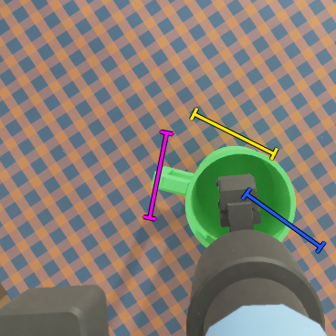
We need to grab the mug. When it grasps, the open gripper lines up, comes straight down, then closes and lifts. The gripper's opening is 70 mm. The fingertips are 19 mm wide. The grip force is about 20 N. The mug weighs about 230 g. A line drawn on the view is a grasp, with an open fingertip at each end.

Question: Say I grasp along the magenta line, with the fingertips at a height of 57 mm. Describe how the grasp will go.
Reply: It's held firmly, and lifts cleanly.
